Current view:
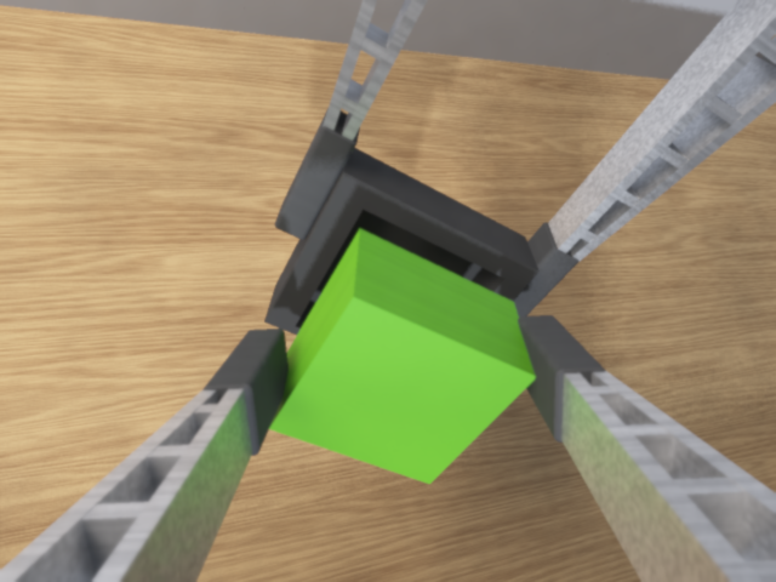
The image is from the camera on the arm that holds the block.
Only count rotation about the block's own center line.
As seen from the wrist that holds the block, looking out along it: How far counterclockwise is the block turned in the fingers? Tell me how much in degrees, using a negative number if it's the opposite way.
-32

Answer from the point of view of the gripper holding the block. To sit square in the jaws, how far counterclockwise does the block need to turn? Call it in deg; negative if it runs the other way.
+32

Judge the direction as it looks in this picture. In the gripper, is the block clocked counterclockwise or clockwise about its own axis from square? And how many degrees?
Clockwise, 32°

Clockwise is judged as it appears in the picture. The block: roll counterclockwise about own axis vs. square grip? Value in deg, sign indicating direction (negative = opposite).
-32
